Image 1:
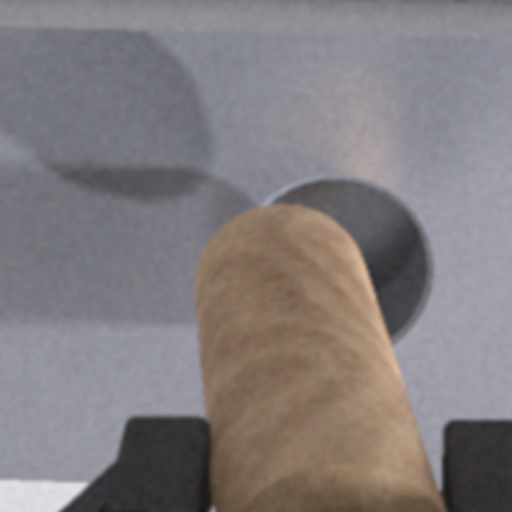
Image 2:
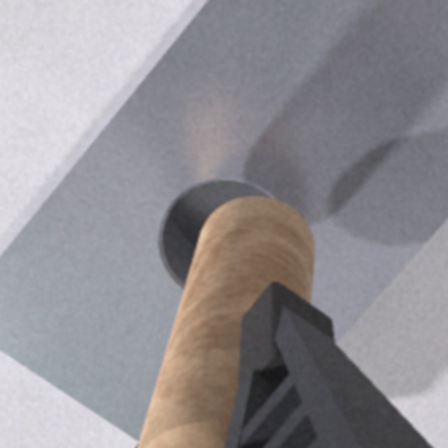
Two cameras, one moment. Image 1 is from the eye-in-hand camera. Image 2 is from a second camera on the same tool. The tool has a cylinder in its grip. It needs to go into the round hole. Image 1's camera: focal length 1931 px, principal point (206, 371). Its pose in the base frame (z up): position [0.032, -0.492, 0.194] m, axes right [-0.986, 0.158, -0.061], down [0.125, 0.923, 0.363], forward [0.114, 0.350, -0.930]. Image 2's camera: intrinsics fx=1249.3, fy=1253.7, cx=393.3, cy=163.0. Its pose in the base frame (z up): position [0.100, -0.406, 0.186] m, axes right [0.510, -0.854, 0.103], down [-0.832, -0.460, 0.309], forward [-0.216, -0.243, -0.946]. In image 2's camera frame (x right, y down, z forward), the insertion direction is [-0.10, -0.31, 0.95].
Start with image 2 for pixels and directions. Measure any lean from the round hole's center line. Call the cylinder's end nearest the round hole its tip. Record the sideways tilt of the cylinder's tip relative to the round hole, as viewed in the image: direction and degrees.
Right, 5°

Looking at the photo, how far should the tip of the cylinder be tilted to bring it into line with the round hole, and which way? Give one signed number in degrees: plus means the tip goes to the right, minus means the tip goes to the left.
-5°

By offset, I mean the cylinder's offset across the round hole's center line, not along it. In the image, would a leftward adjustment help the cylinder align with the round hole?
Yes

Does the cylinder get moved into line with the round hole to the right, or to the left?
left

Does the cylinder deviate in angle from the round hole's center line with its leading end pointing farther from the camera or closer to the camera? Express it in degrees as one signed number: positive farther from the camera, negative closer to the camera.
-4

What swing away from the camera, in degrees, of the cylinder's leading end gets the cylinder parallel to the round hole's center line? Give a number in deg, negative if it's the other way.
4

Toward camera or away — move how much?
3.0 mm away from the camera.
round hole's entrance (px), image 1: (333, 271)
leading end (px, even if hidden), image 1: (278, 278)
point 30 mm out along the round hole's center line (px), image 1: (333, 387)
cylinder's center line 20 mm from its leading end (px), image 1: (295, 362)
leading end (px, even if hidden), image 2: (258, 243)
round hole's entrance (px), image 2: (226, 241)
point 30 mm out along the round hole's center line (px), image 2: (220, 333)
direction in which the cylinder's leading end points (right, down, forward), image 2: [-0.02, -0.36, 0.93]
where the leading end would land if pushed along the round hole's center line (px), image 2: (258, 222)
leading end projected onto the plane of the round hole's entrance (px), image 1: (280, 251)

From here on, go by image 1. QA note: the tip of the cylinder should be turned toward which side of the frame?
Right

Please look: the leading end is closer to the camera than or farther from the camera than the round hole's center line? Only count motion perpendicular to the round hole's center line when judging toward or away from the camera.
closer

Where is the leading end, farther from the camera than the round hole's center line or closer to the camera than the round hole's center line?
closer
